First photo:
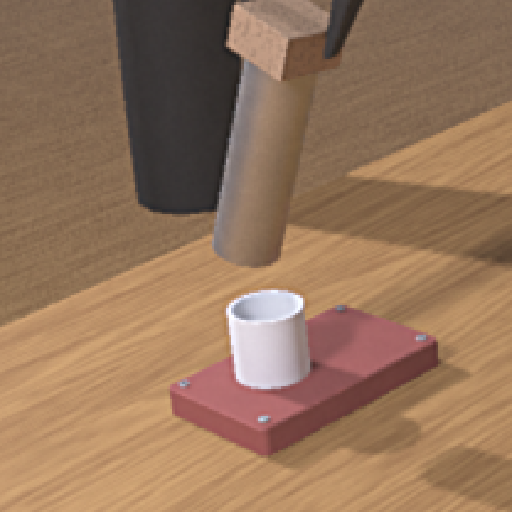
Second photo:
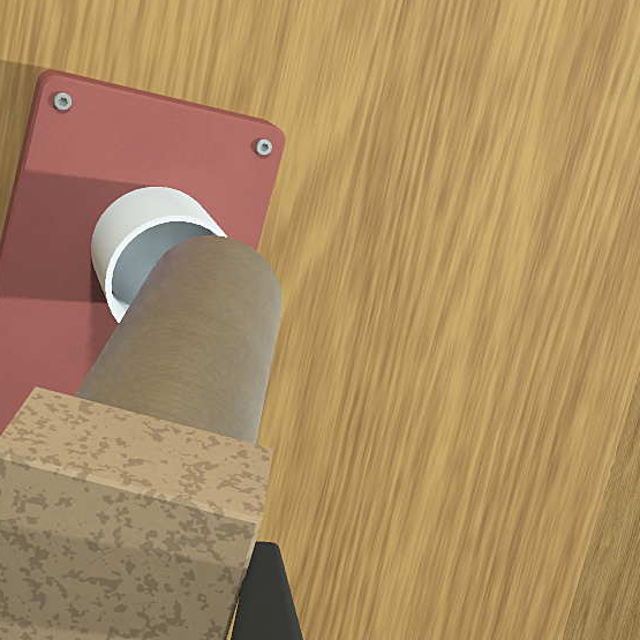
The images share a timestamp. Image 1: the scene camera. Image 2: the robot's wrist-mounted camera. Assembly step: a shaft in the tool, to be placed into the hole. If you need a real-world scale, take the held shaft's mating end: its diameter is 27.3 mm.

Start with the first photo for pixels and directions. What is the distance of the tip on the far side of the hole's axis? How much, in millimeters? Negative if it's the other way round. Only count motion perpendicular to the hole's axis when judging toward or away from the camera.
-1

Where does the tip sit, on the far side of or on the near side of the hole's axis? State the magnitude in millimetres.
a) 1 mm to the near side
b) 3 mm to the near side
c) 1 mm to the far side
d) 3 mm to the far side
a

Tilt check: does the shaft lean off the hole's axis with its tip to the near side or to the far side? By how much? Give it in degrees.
11.9 deg to the far side

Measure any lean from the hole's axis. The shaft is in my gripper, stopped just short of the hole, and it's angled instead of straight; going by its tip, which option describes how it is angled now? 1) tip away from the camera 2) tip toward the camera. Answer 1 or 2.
1

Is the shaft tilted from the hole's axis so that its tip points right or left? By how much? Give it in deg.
15.2 deg left
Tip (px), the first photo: [246, 247]
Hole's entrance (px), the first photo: [265, 306]
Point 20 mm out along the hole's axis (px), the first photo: [259, 260]
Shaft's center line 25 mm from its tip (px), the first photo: [256, 193]
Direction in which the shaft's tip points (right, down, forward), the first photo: [-0.18, 0.84, 0.52]
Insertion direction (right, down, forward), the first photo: [0.10, 0.93, 0.36]
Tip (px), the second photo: [213, 301]
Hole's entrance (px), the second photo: [175, 281]
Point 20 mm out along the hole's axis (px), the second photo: [192, 311]
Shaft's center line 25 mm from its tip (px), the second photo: [195, 347]
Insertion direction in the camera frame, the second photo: [-0.34, -0.24, 0.91]
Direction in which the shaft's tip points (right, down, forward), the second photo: [-0.01, -0.25, 0.97]
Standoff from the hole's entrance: 27 mm
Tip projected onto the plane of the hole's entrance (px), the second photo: [188, 263]
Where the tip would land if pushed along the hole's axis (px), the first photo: [253, 309]
